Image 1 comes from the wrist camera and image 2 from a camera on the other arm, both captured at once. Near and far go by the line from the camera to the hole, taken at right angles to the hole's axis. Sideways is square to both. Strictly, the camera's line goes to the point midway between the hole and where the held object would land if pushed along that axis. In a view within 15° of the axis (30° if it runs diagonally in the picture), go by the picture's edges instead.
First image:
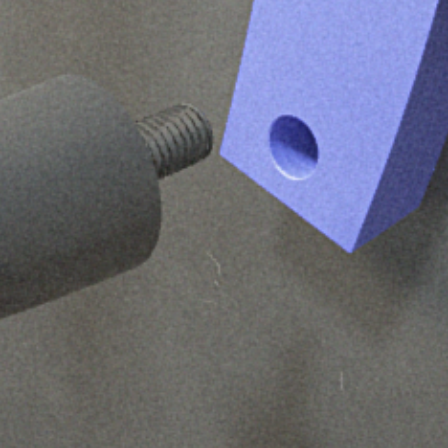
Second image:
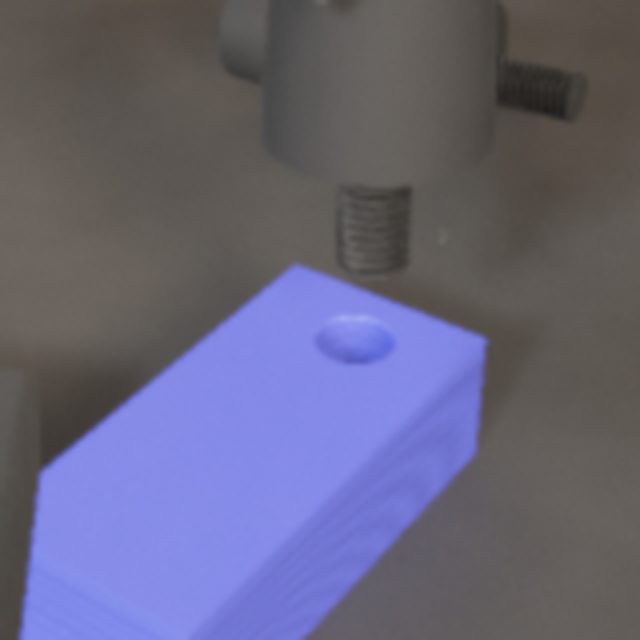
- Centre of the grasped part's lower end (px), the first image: (192, 131)
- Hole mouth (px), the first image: (292, 147)
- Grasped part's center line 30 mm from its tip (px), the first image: (36, 196)
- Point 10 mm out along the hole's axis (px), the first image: (253, 165)
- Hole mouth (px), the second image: (354, 339)
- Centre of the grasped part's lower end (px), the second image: (372, 262)
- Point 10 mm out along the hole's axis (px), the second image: (356, 284)
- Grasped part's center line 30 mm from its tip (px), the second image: (378, 62)
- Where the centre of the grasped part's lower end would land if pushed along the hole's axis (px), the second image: (367, 377)
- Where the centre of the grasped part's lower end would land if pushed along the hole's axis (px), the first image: (274, 98)
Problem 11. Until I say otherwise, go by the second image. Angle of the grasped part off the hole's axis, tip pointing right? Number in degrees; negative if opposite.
1
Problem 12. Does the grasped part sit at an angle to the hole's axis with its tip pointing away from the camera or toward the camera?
Toward
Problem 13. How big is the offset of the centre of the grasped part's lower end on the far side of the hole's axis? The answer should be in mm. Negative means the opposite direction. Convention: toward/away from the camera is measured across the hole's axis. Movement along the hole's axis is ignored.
-8.9
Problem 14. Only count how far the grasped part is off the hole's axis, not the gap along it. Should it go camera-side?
No.
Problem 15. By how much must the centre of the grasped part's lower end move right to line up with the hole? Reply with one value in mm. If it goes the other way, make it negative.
-2.1
